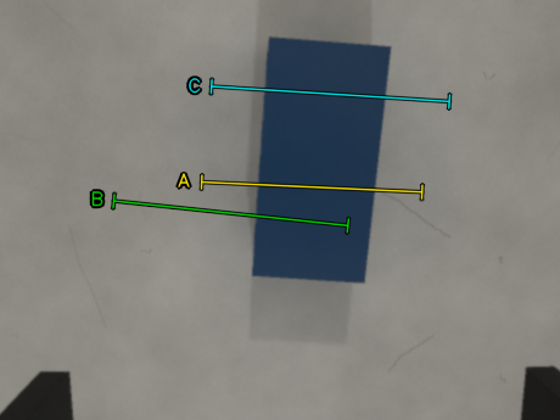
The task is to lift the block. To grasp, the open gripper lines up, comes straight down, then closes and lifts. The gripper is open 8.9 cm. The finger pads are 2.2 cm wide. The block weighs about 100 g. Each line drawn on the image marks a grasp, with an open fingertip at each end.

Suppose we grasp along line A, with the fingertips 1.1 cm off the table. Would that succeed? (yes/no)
yes
